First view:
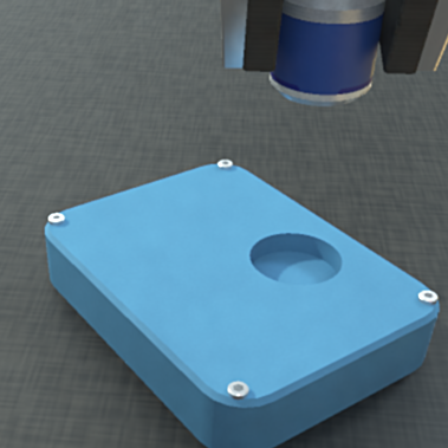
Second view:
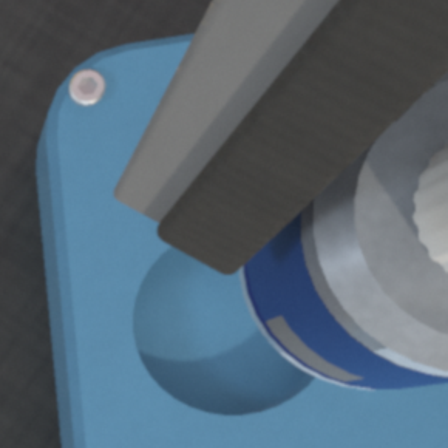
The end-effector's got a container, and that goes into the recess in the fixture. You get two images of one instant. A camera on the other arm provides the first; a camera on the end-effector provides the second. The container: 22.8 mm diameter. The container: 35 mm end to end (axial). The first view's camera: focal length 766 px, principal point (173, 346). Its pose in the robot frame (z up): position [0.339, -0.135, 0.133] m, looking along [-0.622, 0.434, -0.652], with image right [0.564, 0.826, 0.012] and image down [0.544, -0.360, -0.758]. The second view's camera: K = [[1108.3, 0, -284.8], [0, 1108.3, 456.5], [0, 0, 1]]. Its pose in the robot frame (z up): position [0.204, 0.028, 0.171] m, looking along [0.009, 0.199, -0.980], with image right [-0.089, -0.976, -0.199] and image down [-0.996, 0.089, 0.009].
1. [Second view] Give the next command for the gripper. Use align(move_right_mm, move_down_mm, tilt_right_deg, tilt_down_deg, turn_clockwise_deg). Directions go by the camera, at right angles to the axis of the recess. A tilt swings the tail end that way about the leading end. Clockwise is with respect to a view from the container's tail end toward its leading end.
align(-0.1, -0.1, -1, 0, 0)
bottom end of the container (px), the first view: (318, 89)
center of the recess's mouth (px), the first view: (295, 257)
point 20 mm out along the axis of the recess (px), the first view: (305, 191)
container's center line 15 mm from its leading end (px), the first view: (327, 21)
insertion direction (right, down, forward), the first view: [-0.01, 0.76, 0.65]
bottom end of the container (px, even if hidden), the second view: (371, 261)
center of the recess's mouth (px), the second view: (233, 319)
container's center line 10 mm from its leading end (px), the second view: (421, 240)
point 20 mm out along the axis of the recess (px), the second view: (280, 299)
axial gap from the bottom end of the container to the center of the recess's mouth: 46.3 mm
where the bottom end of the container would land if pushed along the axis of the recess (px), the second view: (234, 320)
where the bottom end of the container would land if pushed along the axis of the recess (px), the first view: (295, 257)
